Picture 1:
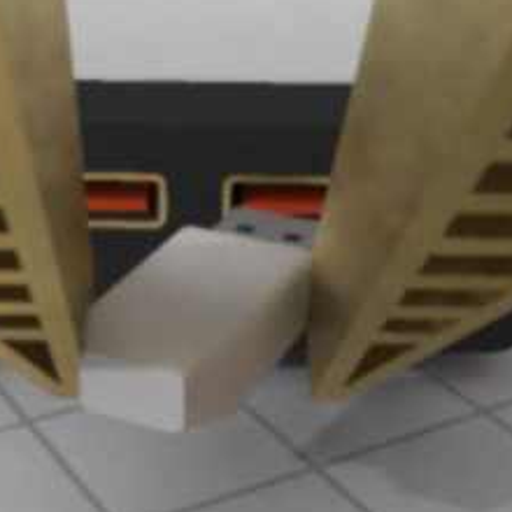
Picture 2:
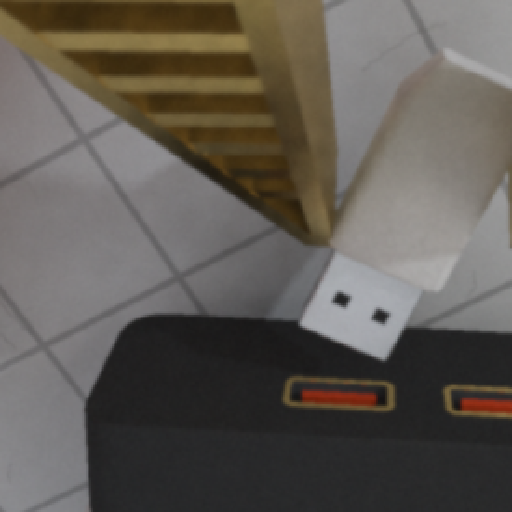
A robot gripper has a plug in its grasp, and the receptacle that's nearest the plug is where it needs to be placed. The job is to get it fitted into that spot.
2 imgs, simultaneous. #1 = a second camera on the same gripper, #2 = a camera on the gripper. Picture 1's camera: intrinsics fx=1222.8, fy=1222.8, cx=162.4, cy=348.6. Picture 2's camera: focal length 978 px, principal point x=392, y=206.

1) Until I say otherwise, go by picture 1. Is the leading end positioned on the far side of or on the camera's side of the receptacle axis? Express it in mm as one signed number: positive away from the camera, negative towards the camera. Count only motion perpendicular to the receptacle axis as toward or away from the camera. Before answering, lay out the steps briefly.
Picture 1: leading end at x=286, y=233, receptacle at x=284, y=203
Picture 2: leading end at x=342, y=335, receptacle at x=339, y=393
Let g be the gap along the axis, d the offset away from picture 1's camera, and s the offset to the right in picture 1
s ≈ 0.0 mm
In picture 1 it looks 3.3 mm out along the axis: 0.38 g + 0.93 d = 3.3
In picture 2 it looks 7.2 mm out along the axis: 0.84 g + 0.54 d - 0.05 s = 7.2
Solving: g = 8.5 mm, d = 0.1 mm
Answer: 0.1

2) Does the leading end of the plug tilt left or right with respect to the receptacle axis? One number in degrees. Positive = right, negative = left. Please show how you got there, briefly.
Leading end at x=286, y=233
30 mm back along its center line: x=170, y=351
If it were straight, that would be at x=294, y=369
The difference has a component of 122.8 px left
At about 11.21 px/mm, that's 122.8 / 11.21 = 11.0 mm
Its rear end leans asin(11.0 / 30) = 22° that way, so its leading end points right
Answer: 22

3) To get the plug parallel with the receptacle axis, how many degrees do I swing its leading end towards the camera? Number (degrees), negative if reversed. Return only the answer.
3
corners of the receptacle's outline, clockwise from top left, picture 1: x=230, y=181, x=341, y=183, x=338, y=225, x=229, y=223
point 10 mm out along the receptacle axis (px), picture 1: x=286, y=238
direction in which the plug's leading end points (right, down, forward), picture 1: [0.43, -0.43, 0.80]
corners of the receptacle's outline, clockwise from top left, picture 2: x=292, y=380, x=388, y=385, x=388, y=407, x=288, y=402
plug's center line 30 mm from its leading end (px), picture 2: x=450, y=131
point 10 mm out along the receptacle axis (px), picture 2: x=343, y=326
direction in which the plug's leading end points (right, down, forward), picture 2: [-0.43, 0.83, 0.34]
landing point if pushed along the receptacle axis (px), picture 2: x=339, y=393
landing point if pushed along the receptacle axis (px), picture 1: x=284, y=203

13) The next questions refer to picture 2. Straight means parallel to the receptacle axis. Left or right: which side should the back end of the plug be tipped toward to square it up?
Left

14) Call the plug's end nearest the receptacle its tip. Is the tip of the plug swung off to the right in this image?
No.
